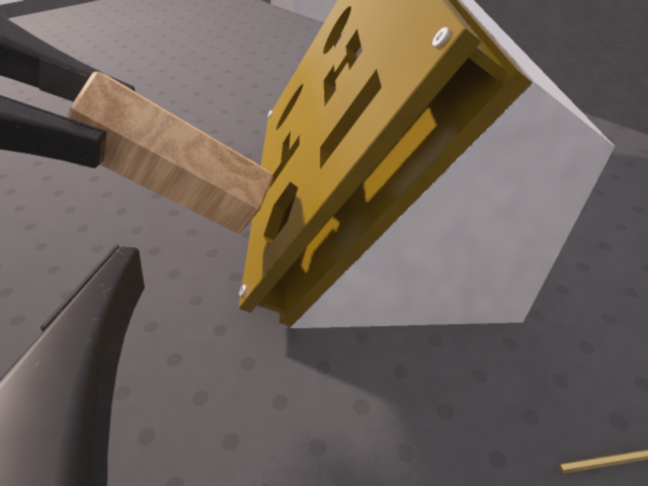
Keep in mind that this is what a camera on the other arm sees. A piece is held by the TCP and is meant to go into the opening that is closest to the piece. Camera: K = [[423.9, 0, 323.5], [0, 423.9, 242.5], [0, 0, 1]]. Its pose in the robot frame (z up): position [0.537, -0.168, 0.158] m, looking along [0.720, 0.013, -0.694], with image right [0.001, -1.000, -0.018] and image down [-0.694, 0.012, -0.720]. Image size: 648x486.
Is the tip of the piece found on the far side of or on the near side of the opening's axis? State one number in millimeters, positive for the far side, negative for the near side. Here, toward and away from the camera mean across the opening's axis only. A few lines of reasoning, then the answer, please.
Tip at (254, 201), opening at (279, 212)
Gap along the axis ≈ 12.8 mm
Pushed straight in, it lands at (282, 214)
Its miss has a component of 2.6 px to the near side
Scale that way ≈ 0.65 px/mm
Offset = 2.6 / 0.65 = 4.0 mm
Answer: -4.0

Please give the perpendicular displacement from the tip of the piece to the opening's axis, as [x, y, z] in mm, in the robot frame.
[3.3, 1.3, -1.9]

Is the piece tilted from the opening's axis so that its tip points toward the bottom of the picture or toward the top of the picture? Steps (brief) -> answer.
Tip at (254, 201)
50 mm back along its center line: (132, 134)
If it were straight, that would be at (128, 143)
The difference has a component of 9.6 px toward the top of the picture
At about 2.8 px/mm, that's 9.6 / 2.8 = 3.4 mm
Its tail end leans asin(3.4 / 50) = 4° that way, so its tip points toward the bottom of the picture
Answer: down

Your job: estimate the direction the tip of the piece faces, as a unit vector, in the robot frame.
[0.00, -0.79, -0.61]
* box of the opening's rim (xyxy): [263, 182, 297, 244]
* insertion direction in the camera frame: [0.84, 0.38, 0.39]
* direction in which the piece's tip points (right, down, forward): [0.80, 0.43, 0.42]
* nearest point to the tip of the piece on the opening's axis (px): (252, 200)
